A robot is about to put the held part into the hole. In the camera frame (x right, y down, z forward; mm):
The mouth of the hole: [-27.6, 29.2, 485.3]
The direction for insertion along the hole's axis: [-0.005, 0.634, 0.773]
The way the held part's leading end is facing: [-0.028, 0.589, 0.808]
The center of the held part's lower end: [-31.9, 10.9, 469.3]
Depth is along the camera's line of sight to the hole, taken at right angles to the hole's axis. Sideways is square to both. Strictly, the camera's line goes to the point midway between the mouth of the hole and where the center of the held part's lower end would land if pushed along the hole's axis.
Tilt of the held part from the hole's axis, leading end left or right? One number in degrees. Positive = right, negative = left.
-1
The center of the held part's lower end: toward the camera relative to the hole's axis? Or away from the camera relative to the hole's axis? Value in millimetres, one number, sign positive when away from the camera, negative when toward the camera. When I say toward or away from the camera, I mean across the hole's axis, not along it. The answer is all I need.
4.4
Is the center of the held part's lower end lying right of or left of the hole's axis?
left
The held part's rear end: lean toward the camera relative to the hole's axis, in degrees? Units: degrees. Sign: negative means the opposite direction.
3
